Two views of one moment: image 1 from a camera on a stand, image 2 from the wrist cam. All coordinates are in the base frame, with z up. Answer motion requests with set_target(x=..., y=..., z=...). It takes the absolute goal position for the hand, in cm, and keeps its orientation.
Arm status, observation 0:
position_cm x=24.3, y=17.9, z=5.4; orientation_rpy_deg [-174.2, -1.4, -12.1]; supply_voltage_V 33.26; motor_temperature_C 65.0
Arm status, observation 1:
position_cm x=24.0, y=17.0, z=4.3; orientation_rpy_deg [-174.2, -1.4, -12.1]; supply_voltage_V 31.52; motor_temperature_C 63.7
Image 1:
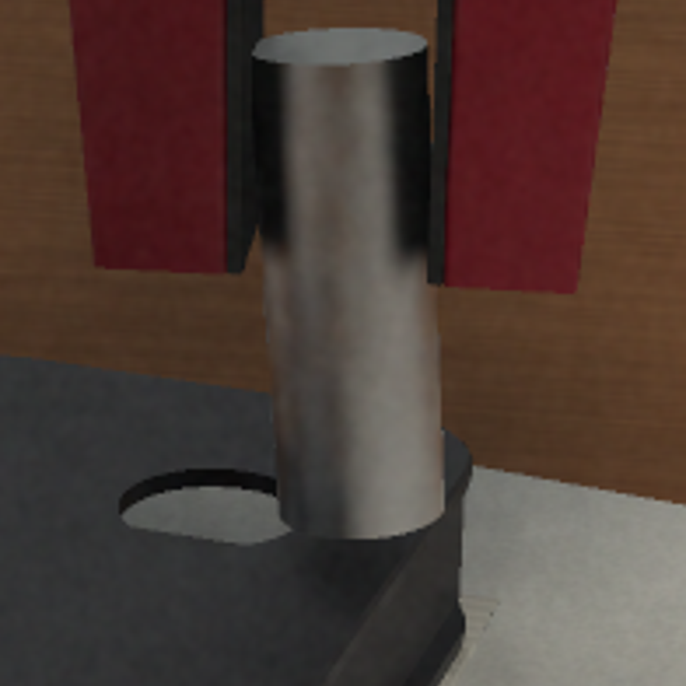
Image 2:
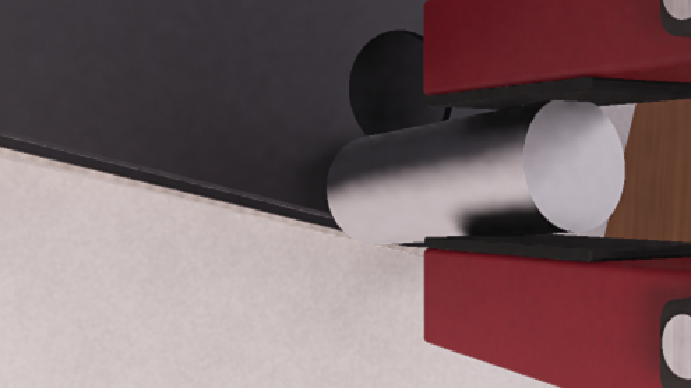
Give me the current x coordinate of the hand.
24.0 cm
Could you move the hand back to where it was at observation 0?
set_target(x=24.3, y=17.9, z=5.4)
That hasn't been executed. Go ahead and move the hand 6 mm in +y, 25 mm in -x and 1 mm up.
set_target(x=21.5, y=17.6, z=4.4)
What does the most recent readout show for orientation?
[-174.2, -1.4, -12.1]
